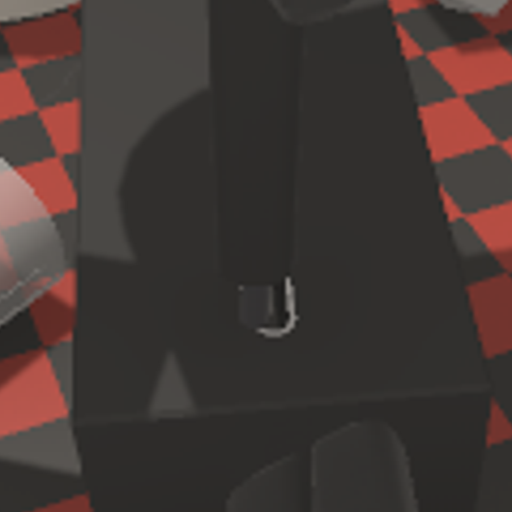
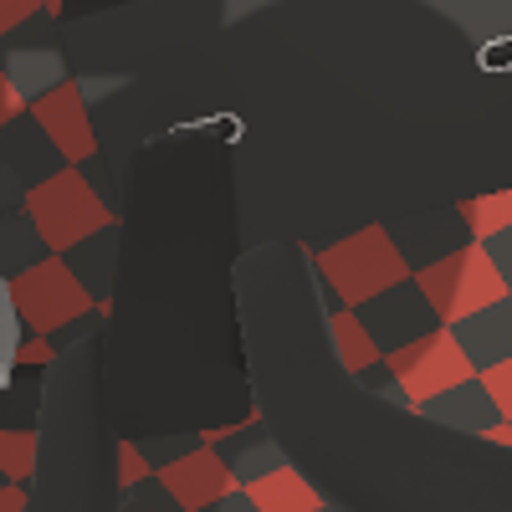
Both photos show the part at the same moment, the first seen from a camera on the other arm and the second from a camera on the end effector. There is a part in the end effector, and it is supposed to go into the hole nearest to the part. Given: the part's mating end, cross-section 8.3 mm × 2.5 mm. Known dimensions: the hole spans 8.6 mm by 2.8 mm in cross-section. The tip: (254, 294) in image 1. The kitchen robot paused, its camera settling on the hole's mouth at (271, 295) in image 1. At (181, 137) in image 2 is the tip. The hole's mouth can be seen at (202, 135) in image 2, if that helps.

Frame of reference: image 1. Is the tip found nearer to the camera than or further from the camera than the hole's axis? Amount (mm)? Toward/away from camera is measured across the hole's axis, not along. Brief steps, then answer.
Image 1: tip at (254, 294), hole at (271, 295)
Image 2: tip at (181, 137), hole at (202, 135)
Let g be the gap along the axis, d the offset away from image 1's camera, and s the offset to the right in image 1
s ≈ -1.4 mm
In image 1 it looks 0.2 mm out along the axis: 0.69 g + 0.72 d + 0.01 s = 0.2
In image 2 it looks -2.4 mm across the axis (right is positive): 0.99 d + 0.15 s = -2.4
Solving: g = 2.6 mm, d = -2.2 mm
Answer: Nearer, 2.2 mm

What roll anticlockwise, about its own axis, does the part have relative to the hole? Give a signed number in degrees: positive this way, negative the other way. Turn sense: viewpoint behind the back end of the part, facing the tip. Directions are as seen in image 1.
-4

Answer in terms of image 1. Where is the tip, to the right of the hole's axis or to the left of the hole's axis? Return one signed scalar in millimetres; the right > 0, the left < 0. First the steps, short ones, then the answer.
Tip at (254, 294), hole at (271, 295)
Gap along the axis ≈ 2.6 mm
Pushed straight in, it lands at (256, 314)
Its miss has a component of 16.1 px to the left
Scale that way ≈ 11.32 px/mm
Offset = 16.1 / 11.32 = 1.4 mm
Answer: -1.4

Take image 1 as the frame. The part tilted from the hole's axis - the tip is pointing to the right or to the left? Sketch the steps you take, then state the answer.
Tip at (254, 294)
20 mm back along its center line: (255, 111)
If it were straight, that would be at (244, 107)
The difference has a component of 11.5 px to the right
At about 13.47 px/mm, that's 11.5 / 13.47 = 0.9 mm
Its back end leans asin(0.9 / 20) = 3° that way, so its tip points to the left
Answer: Left

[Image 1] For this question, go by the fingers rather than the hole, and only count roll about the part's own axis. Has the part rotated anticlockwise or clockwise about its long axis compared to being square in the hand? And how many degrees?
Clockwise, 19 degrees
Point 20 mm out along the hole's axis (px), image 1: (263, 115)
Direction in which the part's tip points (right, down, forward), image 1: [0.01, 0.65, 0.76]
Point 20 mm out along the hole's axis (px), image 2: (208, 211)
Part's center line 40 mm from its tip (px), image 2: (178, 344)
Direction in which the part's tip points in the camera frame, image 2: [0.07, -0.49, 0.87]
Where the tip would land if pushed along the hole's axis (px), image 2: (181, 128)

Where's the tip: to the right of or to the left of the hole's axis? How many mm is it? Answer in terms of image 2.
Left, 2.5 mm
